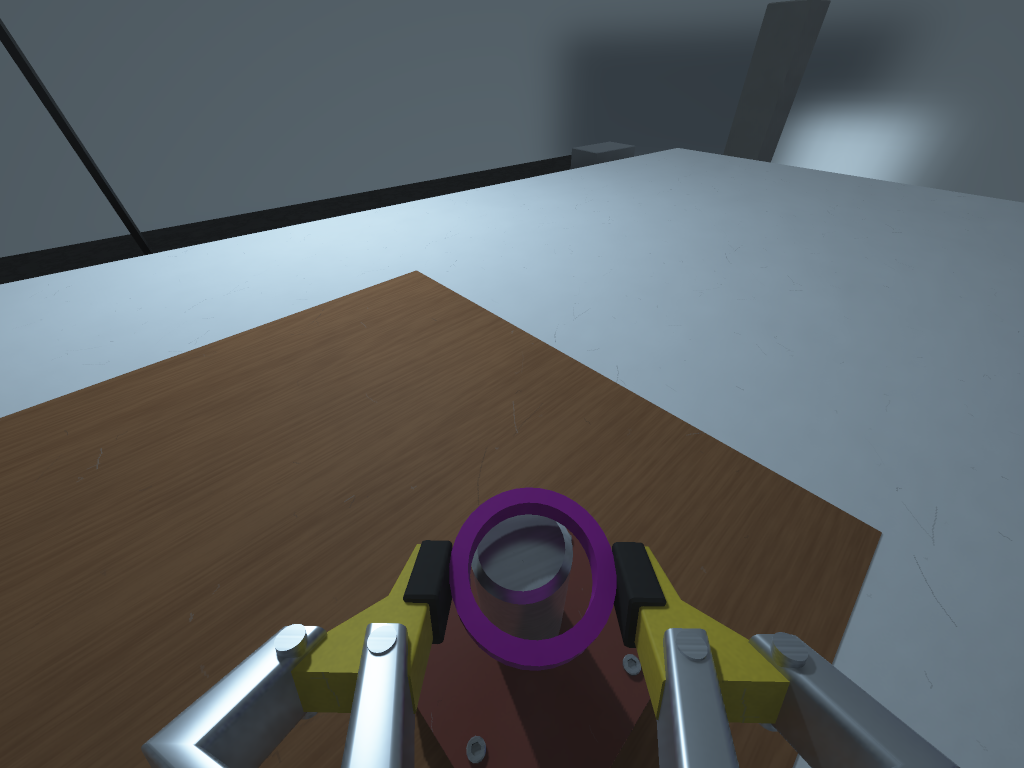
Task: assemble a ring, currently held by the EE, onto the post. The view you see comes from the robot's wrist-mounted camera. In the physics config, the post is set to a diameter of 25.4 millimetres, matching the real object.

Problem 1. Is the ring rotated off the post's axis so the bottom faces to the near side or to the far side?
Far side

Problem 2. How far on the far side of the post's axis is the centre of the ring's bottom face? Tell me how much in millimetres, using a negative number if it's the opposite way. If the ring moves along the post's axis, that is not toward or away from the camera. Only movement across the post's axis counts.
-8

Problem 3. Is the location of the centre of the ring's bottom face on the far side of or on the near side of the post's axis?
Near side

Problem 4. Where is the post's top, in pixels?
x=521, y=544

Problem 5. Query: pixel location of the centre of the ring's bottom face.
x=531, y=573

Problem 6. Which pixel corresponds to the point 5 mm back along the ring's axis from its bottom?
x=532, y=565

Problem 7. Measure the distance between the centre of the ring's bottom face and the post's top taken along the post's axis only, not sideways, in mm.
2 mm

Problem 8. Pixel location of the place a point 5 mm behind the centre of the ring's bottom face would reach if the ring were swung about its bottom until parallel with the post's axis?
x=531, y=563

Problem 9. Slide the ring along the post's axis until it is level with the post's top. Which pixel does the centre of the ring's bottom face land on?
x=531, y=577
